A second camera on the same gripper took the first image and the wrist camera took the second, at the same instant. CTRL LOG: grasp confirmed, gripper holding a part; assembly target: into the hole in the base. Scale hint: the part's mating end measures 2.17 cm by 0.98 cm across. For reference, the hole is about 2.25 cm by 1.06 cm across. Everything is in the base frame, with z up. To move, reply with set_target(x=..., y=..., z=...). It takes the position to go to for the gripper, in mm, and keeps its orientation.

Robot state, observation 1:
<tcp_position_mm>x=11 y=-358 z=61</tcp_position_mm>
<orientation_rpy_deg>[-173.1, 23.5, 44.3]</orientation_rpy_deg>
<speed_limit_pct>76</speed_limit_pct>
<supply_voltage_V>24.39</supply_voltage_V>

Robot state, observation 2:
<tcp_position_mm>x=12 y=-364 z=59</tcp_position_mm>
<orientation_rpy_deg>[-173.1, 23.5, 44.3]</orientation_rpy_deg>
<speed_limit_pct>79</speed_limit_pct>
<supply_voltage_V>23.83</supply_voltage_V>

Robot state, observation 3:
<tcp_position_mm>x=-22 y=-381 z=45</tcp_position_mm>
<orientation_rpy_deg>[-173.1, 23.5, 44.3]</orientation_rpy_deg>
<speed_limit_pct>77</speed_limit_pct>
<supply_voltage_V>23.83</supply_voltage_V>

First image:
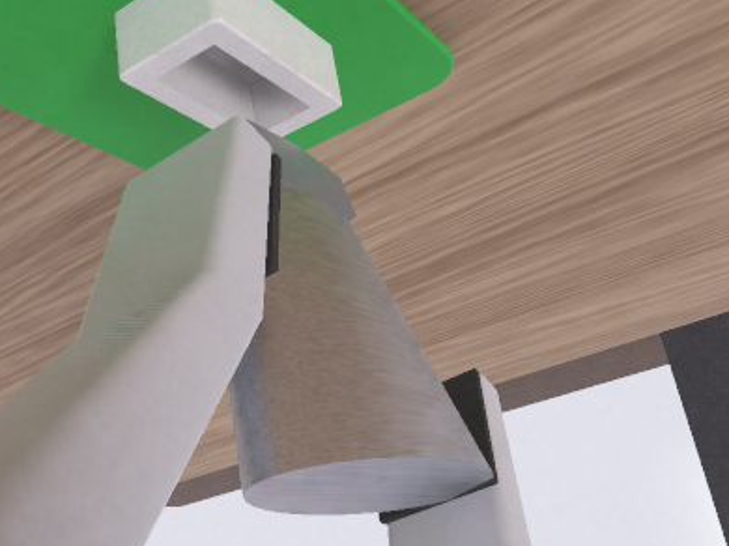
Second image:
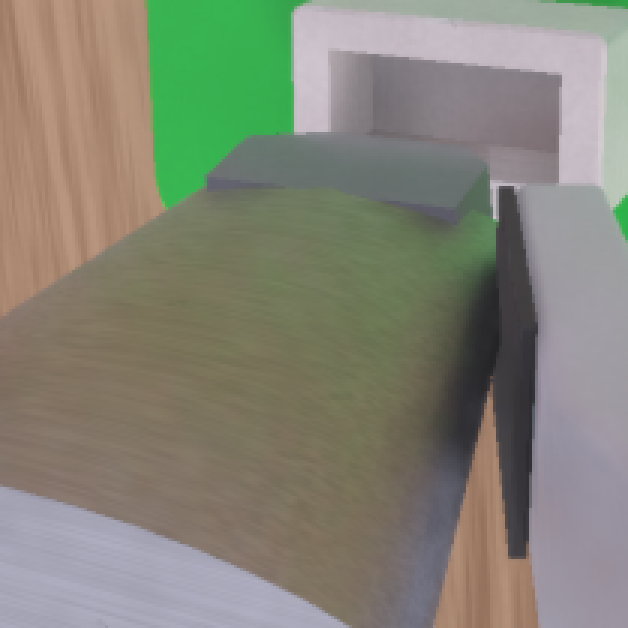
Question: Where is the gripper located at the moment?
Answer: x=-22 y=-381 z=45

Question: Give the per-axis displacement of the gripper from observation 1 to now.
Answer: x=-33 y=-23 z=-16
